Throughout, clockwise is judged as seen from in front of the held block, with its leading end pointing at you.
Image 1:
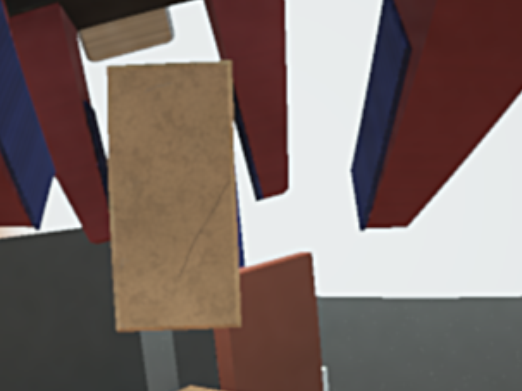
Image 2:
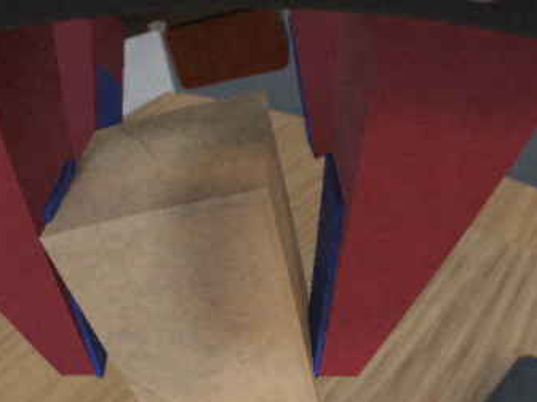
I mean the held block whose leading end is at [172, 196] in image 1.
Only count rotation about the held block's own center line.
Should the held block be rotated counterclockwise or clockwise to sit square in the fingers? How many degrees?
12.7 deg counterclockwise
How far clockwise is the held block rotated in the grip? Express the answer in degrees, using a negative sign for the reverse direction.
12.7
